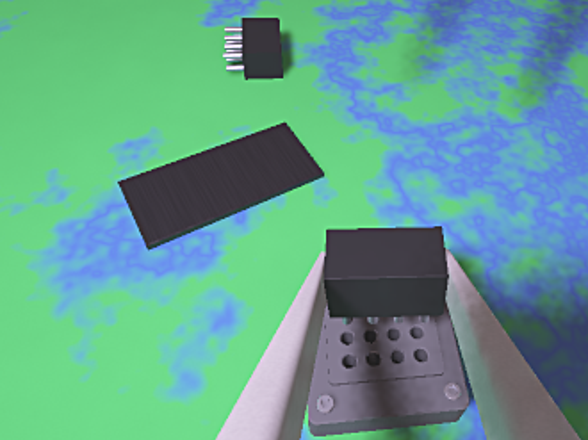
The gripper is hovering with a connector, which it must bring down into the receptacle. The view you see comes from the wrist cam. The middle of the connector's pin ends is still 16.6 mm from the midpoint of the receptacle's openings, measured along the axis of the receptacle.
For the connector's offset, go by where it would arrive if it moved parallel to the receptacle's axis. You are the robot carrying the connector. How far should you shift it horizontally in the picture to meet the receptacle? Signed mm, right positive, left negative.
+2.1 mm
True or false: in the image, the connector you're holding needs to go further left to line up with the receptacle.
False
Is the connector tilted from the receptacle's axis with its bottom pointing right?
yes
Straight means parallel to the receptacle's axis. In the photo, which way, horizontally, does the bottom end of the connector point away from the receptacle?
Right
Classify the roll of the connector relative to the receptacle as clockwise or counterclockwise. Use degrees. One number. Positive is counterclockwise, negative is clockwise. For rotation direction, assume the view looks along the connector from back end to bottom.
-6.0
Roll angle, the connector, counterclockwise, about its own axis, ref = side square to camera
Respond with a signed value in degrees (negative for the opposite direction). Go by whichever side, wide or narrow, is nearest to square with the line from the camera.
+1.2
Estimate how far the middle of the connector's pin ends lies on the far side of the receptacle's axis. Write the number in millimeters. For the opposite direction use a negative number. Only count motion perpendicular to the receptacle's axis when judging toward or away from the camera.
+5.2
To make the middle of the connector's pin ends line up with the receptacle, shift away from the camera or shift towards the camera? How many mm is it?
towards, 5.2 mm
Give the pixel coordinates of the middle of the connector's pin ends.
(385, 307)
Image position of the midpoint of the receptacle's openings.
(384, 346)
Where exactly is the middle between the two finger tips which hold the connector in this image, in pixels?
(385, 266)
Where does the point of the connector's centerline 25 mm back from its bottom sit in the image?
(385, 261)
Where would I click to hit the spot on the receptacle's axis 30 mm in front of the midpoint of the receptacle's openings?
(393, 304)
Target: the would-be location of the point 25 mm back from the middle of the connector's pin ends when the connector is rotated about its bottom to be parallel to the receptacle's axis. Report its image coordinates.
(394, 266)
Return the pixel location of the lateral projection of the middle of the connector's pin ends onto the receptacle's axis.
(388, 324)
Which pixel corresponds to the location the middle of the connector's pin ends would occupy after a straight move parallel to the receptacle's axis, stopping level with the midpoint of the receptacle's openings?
(380, 330)
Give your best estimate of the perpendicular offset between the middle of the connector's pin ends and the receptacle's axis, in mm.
5.6 mm
